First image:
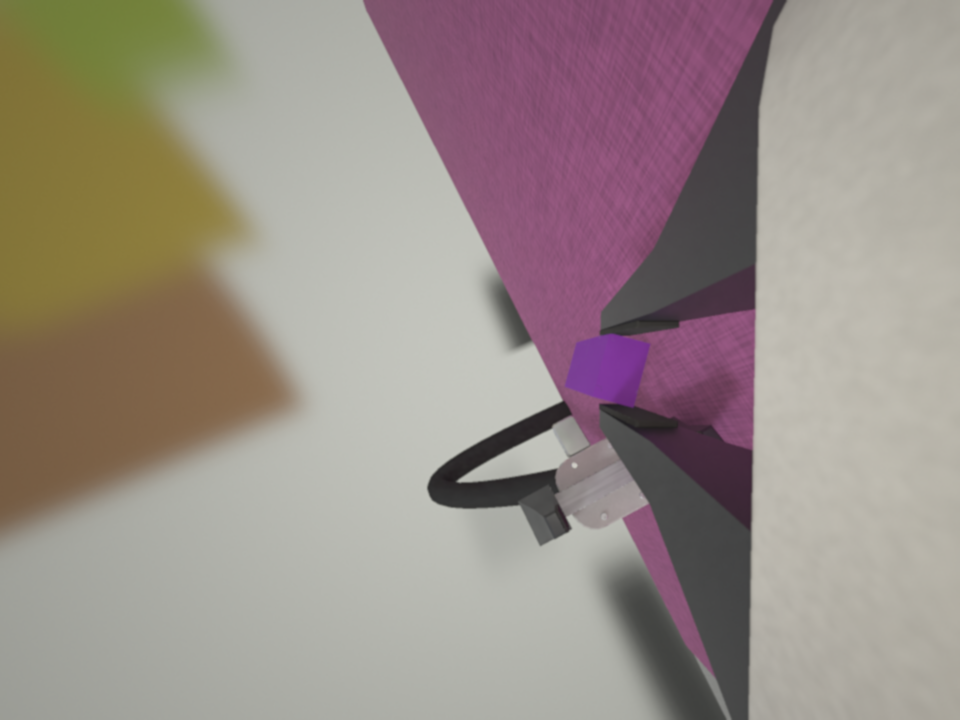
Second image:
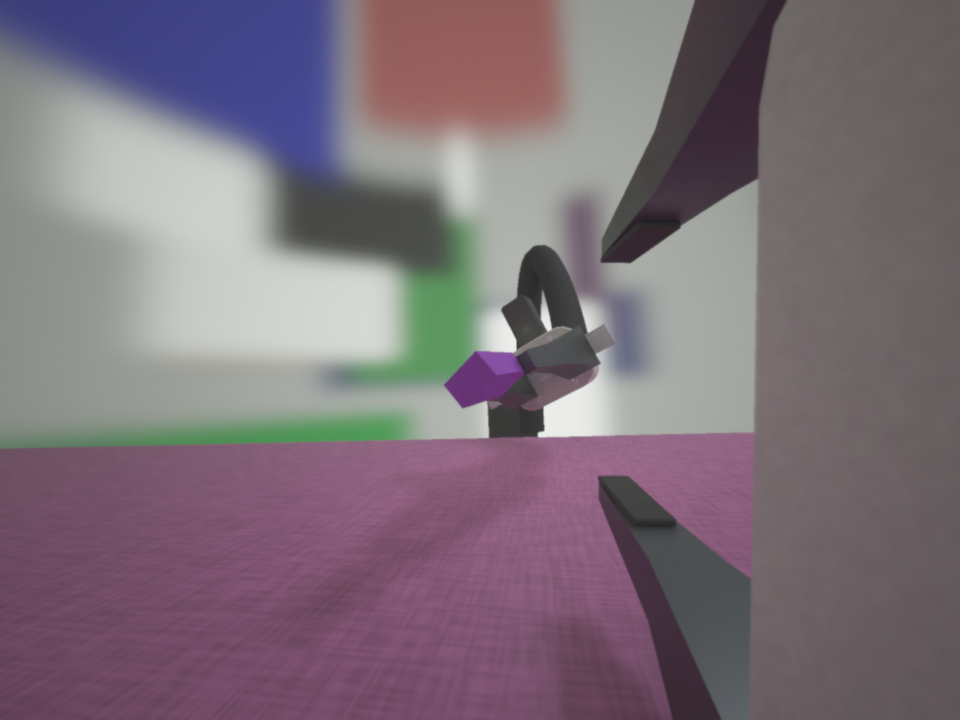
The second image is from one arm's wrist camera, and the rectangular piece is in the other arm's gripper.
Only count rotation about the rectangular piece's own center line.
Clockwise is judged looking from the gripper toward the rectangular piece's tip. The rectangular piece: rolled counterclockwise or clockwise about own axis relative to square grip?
Clockwise

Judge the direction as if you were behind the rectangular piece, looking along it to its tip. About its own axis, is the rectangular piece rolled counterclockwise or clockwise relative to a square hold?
Clockwise
